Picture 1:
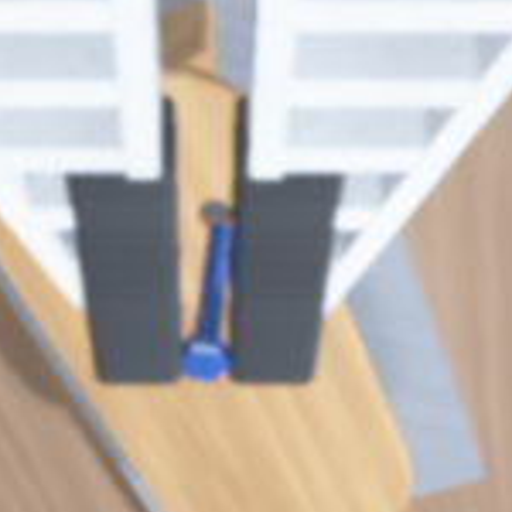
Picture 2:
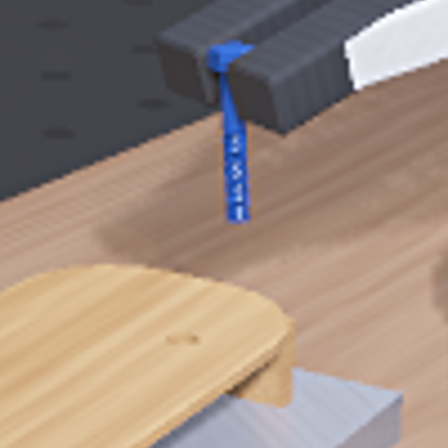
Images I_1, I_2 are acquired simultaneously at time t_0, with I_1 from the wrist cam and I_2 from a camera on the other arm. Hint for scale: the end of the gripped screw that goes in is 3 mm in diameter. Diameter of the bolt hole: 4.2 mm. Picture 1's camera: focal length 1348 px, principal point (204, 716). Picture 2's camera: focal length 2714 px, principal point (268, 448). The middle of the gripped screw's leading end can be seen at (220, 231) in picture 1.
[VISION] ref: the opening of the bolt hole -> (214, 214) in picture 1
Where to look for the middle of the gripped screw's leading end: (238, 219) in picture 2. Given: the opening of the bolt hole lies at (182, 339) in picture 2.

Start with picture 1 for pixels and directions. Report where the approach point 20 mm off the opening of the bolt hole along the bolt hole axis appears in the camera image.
(214, 323)
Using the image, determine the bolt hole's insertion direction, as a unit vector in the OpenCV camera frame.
[0.00, -0.83, 0.56]
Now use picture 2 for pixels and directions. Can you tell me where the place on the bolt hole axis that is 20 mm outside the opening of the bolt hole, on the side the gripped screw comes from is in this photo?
(184, 187)
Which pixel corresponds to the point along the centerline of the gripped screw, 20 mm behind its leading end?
(231, 60)
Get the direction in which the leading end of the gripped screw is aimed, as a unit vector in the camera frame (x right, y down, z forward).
[0.04, 0.93, 0.36]
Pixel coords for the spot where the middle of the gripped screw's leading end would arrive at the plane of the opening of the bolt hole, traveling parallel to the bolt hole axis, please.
(235, 327)
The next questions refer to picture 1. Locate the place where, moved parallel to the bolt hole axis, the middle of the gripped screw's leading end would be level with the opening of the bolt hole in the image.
(219, 155)
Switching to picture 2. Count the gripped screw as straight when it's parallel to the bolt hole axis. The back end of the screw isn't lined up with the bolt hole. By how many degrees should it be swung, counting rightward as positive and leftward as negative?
+4°
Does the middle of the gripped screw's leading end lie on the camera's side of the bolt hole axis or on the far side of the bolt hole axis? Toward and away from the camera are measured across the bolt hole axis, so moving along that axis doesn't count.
far side
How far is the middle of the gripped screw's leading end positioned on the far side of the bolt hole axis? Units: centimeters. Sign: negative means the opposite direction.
+0.46
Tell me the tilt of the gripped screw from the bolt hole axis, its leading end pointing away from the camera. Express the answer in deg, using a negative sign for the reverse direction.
-4
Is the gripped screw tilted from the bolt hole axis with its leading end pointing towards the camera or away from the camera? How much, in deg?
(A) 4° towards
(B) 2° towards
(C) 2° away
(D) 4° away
A
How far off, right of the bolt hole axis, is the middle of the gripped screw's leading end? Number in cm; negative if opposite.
+0.66
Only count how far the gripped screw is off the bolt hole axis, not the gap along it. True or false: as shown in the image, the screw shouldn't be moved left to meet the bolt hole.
False
